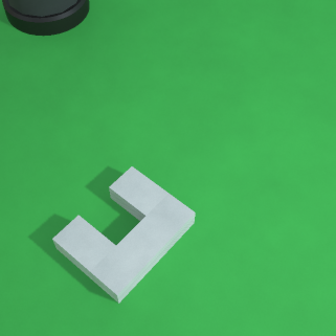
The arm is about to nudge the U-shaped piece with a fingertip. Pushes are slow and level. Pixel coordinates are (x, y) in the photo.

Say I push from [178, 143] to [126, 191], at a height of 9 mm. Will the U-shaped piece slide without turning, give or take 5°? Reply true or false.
false
